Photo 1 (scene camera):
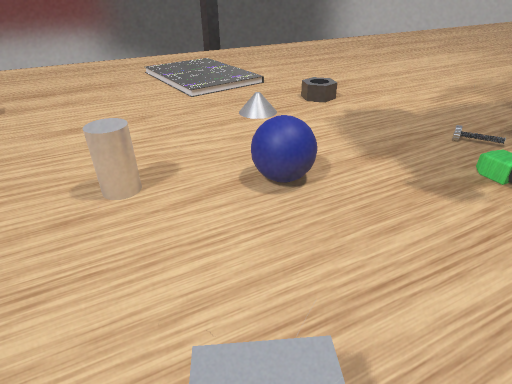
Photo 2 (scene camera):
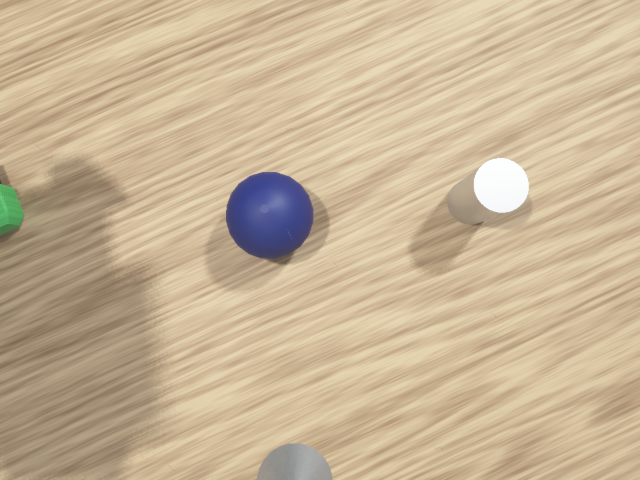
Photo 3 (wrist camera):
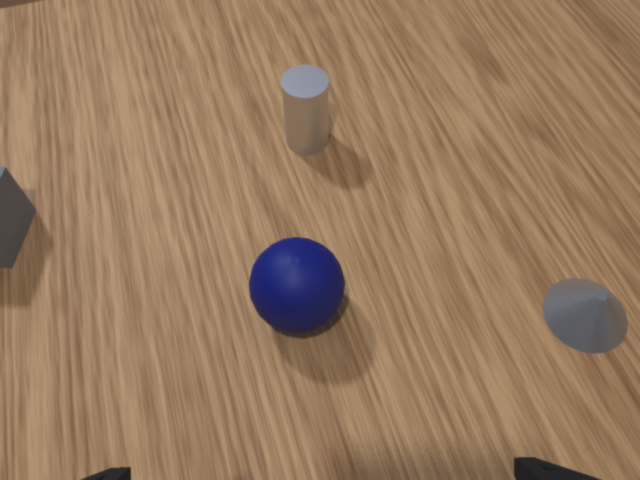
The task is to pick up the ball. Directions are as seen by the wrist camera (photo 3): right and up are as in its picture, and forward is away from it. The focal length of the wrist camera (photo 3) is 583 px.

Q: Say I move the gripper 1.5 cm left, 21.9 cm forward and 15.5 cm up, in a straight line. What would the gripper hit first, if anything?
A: Nothing

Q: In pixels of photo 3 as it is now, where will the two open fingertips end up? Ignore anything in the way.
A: (224, 73) and (369, 70)

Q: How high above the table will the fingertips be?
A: 4.1 cm
